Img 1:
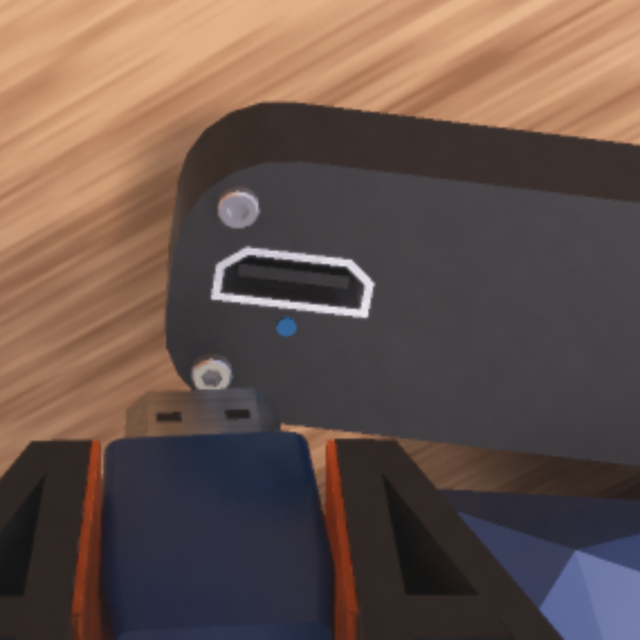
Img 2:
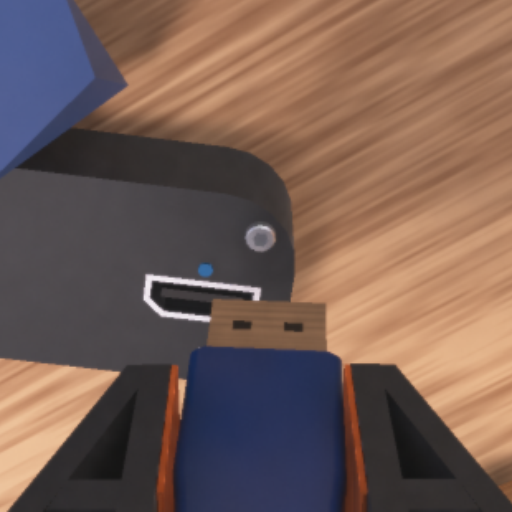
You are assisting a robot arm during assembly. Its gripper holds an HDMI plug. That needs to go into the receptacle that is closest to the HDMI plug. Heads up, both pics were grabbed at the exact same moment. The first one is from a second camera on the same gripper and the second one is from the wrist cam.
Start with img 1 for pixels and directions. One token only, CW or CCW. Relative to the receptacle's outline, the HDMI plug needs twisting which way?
CW

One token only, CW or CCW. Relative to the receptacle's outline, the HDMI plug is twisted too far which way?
CCW

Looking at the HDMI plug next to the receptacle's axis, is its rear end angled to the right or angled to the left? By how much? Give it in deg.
right, 4°

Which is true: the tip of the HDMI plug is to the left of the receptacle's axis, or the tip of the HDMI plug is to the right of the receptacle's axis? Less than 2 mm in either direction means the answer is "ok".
left

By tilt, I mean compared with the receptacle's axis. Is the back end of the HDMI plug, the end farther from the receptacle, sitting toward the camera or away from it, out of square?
Toward the camera

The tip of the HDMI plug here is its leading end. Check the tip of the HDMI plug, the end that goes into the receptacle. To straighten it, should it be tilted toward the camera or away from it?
Toward the camera

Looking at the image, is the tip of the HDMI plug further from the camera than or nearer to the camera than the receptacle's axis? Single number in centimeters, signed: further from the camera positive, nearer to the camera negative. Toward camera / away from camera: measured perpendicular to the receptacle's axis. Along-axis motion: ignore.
0.59

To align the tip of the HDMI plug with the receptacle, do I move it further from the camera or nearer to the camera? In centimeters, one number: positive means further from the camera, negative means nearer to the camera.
-0.59

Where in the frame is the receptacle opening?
[294, 280]

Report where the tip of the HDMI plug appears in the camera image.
[201, 410]

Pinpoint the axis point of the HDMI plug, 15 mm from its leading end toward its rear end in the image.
[210, 520]

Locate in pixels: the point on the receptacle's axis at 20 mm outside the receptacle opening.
[310, 422]

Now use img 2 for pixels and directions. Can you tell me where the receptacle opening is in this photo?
[201, 300]

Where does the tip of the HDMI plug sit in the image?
[269, 313]

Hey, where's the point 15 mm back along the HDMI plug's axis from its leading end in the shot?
[263, 417]

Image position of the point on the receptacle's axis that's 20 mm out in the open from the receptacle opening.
[191, 412]

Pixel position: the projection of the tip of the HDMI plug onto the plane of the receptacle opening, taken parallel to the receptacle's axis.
[268, 260]

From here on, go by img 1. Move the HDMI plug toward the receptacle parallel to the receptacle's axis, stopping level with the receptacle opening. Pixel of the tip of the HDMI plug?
[201, 335]

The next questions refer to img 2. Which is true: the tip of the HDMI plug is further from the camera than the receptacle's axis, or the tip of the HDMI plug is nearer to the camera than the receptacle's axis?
nearer
